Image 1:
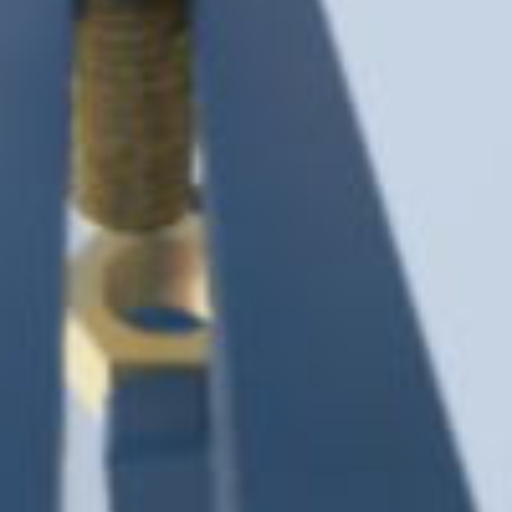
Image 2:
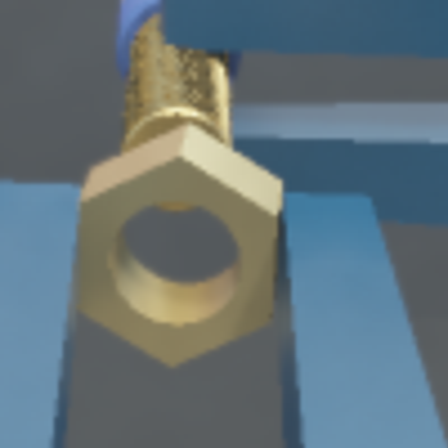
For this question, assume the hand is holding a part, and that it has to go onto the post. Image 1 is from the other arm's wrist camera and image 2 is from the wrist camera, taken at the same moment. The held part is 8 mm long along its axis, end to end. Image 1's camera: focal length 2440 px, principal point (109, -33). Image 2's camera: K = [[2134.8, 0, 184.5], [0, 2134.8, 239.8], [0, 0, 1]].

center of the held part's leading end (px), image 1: (165, 285)
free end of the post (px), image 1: (132, 199)
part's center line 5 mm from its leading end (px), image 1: (163, 326)
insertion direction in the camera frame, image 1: [0.00, -0.81, -0.59]
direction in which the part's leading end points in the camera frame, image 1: [0.01, -0.75, -0.66]
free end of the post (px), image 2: (176, 161)
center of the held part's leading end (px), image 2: (184, 225)
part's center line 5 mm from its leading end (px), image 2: (179, 247)
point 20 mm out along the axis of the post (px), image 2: (174, 248)
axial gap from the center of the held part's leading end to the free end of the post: 8.3 mm
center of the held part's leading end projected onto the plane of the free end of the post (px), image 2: (185, 190)
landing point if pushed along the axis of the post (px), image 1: (166, 206)
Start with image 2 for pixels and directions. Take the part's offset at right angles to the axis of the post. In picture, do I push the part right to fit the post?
No
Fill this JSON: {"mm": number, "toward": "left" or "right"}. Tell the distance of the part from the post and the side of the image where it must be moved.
{"mm": 0.8, "toward": "left"}
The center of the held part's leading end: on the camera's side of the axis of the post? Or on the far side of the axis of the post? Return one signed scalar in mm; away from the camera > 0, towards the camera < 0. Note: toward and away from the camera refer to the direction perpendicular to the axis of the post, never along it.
2.7
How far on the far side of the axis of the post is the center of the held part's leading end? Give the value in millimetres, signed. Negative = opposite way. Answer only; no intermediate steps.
2.7
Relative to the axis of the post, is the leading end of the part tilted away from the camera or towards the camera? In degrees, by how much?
away, 0.7 degrees
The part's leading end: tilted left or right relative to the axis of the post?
right
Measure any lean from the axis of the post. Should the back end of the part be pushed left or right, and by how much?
Right, 4.9°
